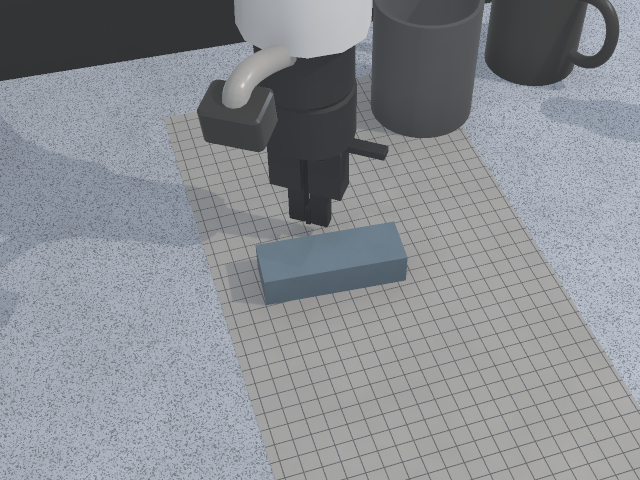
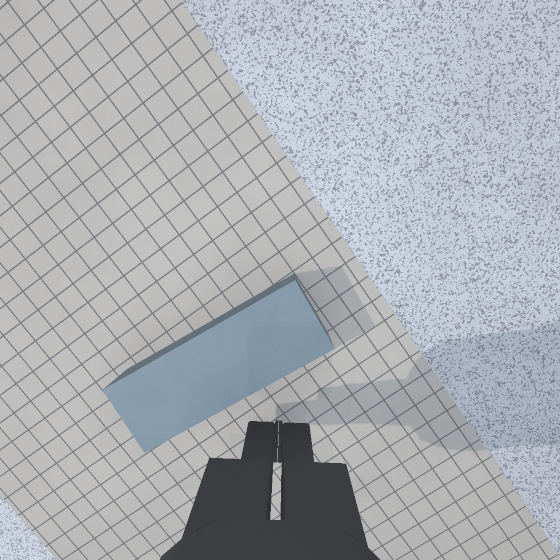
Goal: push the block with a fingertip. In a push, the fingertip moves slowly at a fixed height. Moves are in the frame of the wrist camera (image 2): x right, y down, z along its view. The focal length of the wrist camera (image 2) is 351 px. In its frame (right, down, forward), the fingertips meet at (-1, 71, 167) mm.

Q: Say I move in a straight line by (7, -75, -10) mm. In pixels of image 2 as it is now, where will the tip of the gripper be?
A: (293, 271)

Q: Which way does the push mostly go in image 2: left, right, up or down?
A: up

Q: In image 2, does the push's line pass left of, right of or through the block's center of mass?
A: Right of it

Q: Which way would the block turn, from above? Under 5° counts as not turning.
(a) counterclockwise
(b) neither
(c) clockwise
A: a

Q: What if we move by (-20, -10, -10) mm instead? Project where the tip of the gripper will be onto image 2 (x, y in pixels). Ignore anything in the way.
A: (234, 416)
